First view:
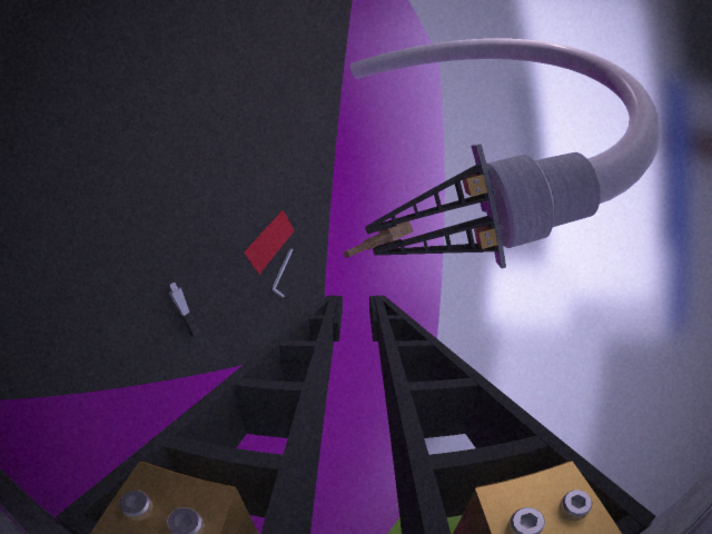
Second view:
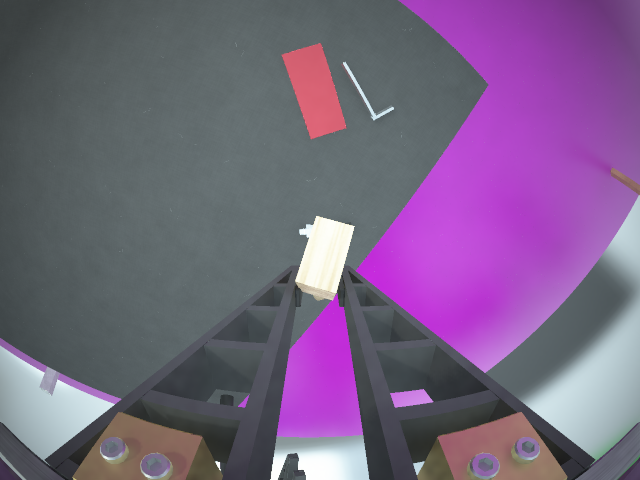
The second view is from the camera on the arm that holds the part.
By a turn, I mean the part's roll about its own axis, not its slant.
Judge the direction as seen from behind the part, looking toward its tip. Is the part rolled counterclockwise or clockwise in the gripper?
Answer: clockwise
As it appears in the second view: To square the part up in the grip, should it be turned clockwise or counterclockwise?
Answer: counterclockwise
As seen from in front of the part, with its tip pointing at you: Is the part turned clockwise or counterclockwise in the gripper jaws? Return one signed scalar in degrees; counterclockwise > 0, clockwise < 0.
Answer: 16
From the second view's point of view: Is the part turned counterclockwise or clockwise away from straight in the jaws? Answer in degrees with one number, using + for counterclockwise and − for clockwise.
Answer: -16
